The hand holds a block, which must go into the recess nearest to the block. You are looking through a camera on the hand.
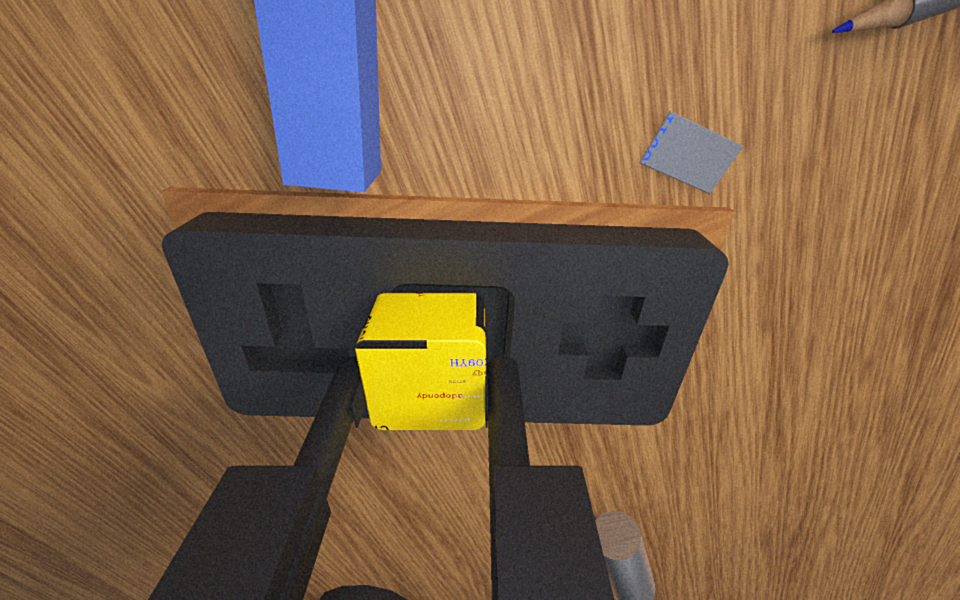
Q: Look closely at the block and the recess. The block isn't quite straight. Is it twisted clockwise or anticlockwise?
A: anticlockwise
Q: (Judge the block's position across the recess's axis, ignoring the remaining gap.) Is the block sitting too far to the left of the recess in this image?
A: Yes
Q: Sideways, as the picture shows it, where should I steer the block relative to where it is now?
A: Further right
